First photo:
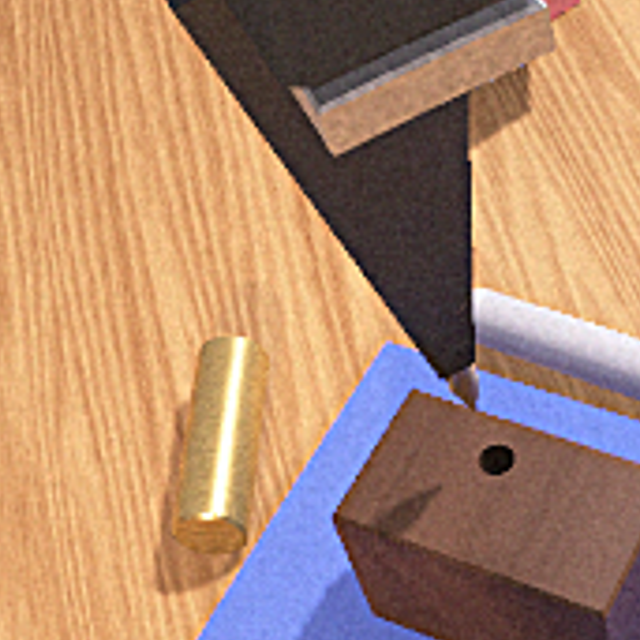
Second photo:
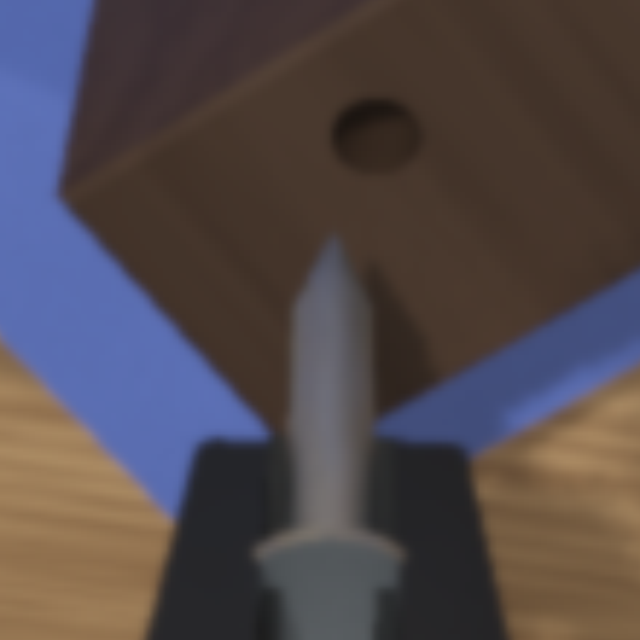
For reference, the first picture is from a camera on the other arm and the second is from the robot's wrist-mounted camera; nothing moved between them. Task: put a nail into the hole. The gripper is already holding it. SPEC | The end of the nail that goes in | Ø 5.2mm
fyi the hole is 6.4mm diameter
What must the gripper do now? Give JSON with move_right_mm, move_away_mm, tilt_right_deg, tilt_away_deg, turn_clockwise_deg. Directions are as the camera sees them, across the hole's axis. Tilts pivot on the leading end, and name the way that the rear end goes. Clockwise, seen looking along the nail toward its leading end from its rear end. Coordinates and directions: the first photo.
{"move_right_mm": 1.5, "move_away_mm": -2.5, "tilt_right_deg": 5, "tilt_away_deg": 2, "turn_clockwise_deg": 0}
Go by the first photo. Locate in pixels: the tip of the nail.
(475, 409)
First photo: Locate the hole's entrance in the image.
(496, 459)
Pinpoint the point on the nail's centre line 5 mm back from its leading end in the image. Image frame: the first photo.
(468, 392)
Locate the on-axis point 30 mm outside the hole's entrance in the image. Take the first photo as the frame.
(469, 350)
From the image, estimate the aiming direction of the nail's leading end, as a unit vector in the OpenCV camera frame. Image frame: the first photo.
[0.16, 0.50, 0.85]
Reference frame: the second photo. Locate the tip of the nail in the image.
(334, 240)
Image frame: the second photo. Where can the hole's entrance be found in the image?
(376, 136)
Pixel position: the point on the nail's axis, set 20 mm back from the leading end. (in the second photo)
(331, 449)
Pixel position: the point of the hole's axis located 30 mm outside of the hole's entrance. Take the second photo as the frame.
(376, 396)
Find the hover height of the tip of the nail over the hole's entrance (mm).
12
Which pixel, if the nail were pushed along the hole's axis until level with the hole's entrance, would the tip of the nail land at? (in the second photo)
(336, 145)
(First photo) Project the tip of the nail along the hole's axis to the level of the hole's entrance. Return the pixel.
(485, 450)
